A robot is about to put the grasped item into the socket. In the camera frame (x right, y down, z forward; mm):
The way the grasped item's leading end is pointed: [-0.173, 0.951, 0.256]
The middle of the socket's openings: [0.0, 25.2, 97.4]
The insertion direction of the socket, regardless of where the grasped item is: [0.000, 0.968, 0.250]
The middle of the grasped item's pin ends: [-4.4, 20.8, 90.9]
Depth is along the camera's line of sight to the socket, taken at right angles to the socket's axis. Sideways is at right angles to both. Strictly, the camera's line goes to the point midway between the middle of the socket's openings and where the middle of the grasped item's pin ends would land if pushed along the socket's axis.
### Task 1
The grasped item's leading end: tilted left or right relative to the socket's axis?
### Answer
Left
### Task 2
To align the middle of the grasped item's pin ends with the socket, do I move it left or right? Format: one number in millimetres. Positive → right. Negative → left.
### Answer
4.5
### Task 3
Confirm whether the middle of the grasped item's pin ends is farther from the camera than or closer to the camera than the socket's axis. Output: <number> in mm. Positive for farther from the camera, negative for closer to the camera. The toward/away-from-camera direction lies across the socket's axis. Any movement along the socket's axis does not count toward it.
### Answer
-5.1
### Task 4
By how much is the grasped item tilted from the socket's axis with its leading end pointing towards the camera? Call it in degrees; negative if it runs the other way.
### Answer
-1
